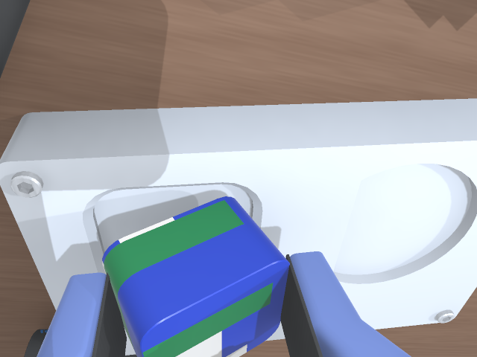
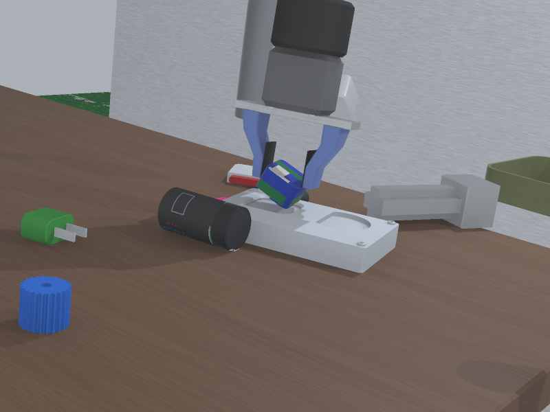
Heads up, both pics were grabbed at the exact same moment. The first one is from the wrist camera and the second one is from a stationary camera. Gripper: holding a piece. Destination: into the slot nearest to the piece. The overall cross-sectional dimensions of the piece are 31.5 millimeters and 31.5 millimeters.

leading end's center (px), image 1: (178, 262)
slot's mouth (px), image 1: (177, 247)
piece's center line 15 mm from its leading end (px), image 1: (209, 313)
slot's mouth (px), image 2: (273, 204)
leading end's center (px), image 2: (277, 193)
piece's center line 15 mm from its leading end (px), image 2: (286, 178)
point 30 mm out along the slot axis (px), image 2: (278, 167)
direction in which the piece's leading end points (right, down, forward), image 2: [-0.47, 0.77, 0.42]
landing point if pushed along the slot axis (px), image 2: (276, 203)
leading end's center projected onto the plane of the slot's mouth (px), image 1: (177, 236)

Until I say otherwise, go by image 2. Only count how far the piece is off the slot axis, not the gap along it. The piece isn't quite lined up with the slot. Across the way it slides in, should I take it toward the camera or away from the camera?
toward

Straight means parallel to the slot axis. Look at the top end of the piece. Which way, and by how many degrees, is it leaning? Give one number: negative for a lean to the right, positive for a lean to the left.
-22°

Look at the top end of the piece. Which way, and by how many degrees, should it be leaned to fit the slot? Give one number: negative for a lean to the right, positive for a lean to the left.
+22°

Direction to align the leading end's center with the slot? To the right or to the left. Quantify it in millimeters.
left, 1.8 mm

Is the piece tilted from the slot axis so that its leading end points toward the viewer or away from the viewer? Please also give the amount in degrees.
away, 12°

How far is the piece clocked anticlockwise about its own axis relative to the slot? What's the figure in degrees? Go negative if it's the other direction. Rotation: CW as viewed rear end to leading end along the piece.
2

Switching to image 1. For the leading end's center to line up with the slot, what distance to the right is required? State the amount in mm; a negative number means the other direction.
-0.1
